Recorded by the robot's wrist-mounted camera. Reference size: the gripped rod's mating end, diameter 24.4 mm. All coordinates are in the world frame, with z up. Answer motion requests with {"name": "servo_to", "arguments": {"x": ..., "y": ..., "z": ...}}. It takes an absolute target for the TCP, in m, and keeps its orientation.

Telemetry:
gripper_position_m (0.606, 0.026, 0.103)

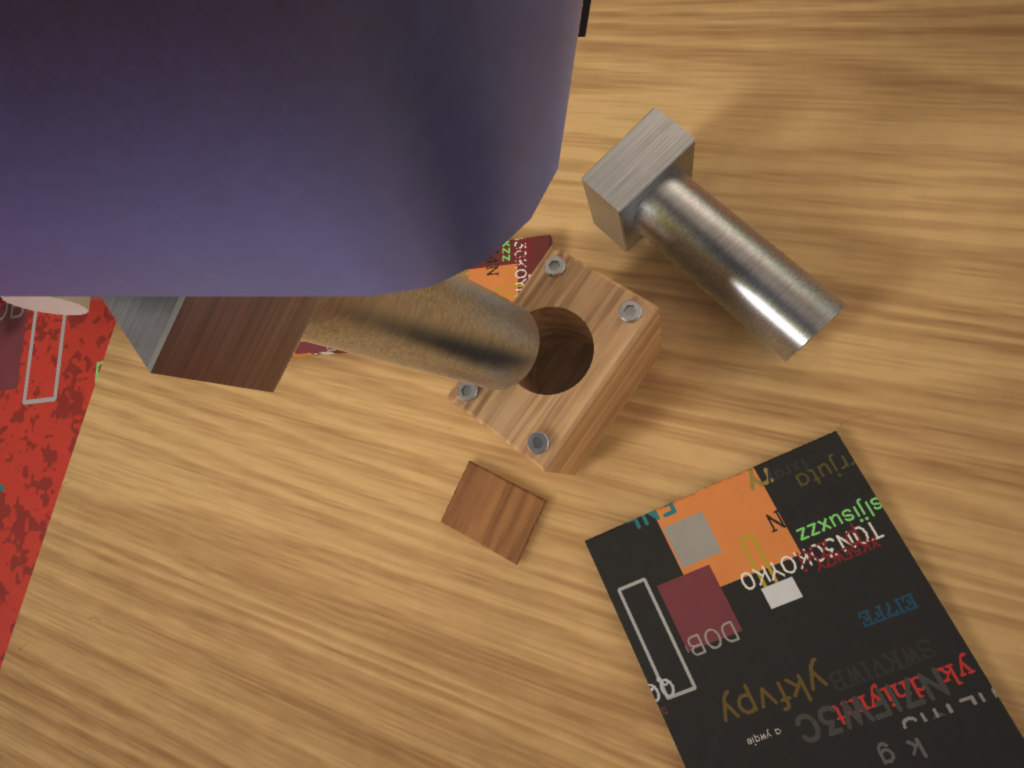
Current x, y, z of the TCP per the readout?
(0.606, 0.026, 0.103)

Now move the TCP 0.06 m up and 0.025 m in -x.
{"name": "servo_to", "arguments": {"x": 0.581, "y": 0.026, "z": 0.163}}
